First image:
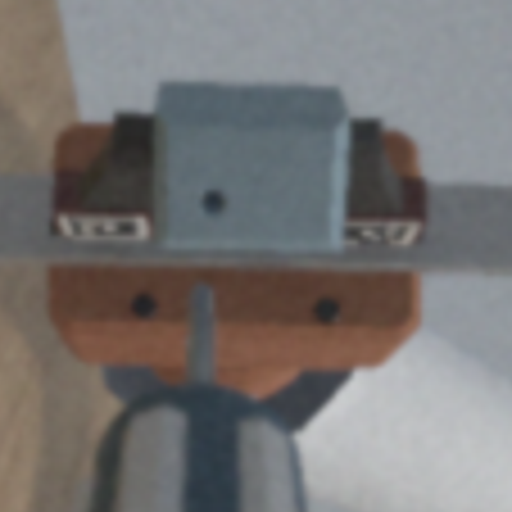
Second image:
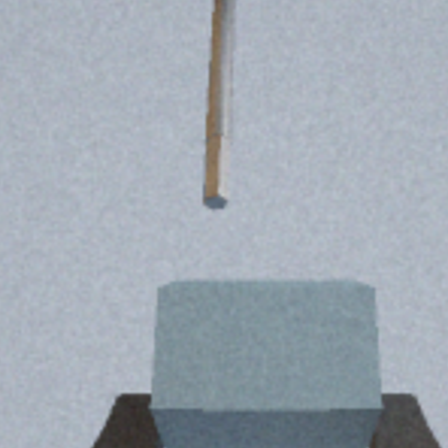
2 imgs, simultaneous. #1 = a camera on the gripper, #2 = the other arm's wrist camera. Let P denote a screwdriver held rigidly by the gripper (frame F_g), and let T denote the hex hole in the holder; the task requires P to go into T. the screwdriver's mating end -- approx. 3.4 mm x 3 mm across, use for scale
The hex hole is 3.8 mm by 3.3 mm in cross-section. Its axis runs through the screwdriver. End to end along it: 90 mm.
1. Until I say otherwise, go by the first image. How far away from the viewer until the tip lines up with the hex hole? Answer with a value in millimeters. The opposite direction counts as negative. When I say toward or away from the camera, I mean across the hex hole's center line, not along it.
-10.1
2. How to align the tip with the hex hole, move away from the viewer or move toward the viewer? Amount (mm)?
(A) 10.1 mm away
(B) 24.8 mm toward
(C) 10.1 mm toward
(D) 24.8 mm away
C
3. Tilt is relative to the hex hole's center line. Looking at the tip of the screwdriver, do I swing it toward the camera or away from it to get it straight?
Toward
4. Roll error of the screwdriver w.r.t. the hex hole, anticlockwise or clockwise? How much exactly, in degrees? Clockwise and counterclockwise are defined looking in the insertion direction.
Can't tell exactly from this view: somewhere between 42° clockwise and 3° anticlockwise. A closer look or another angle would help.
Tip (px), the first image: [201, 294]
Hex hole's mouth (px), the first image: [212, 202]
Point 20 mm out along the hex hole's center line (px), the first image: [212, 255]
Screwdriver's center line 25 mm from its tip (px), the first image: [200, 368]
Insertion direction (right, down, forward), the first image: [0.03, -0.45, 0.89]
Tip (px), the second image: [215, 203]
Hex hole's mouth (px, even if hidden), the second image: [226, 301]
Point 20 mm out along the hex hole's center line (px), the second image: [229, 176]
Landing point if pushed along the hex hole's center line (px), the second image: [213, 262]
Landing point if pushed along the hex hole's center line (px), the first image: [202, 270]
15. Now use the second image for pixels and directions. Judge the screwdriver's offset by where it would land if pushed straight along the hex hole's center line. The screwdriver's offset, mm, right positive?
-1.8 mm
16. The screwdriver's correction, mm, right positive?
1.8 mm
